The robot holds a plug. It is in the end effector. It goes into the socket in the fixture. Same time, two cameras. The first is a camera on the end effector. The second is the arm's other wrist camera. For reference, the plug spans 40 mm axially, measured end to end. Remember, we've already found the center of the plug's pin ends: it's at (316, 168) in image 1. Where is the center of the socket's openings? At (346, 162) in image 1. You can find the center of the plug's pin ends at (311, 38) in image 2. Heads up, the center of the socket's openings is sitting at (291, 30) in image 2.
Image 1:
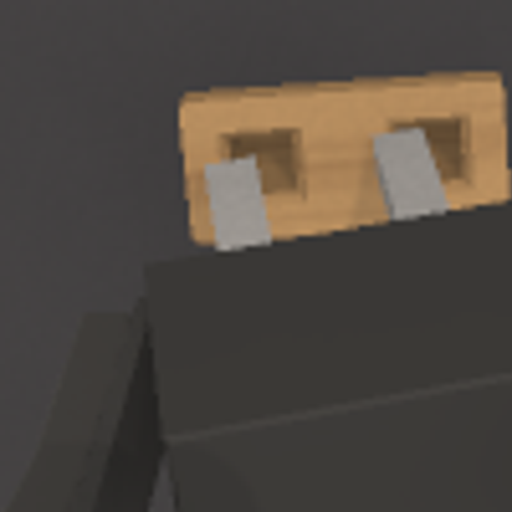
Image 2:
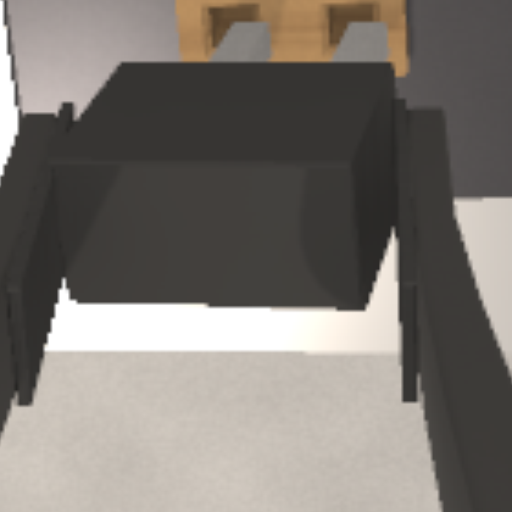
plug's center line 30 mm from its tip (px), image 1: (374, 399)
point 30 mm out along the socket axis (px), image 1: (343, 362)
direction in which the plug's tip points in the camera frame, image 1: [-0.18, -0.39, 0.90]
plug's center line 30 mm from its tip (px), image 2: (235, 178)
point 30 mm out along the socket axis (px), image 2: (258, 194)
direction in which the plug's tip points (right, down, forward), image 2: [0.20, -0.30, 0.93]
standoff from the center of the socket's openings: 1.3 mm
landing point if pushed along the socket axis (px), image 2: (312, 32)
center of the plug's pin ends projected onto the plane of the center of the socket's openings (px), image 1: (317, 161)

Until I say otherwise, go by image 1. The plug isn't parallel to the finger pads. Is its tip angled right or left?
left

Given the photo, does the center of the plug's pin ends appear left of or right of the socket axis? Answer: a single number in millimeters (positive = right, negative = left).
-2.1

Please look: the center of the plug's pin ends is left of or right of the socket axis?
left

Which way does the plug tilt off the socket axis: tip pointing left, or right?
left

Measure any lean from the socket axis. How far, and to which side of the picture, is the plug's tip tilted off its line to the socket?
8° to the left

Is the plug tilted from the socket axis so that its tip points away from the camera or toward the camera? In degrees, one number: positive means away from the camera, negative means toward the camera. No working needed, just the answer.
-4

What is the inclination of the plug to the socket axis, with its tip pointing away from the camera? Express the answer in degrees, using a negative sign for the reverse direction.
-4

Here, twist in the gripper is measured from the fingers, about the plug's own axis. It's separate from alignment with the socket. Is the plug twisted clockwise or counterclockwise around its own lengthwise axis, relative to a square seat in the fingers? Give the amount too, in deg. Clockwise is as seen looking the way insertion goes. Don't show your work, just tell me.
counterclockwise, 4 degrees

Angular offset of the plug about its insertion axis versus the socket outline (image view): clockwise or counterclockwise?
counterclockwise

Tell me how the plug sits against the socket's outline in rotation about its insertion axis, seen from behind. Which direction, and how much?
Counterclockwise, 3 degrees

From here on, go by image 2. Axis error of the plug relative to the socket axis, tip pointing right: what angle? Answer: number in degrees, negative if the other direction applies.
8

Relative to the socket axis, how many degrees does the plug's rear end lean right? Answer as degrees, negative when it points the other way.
-8
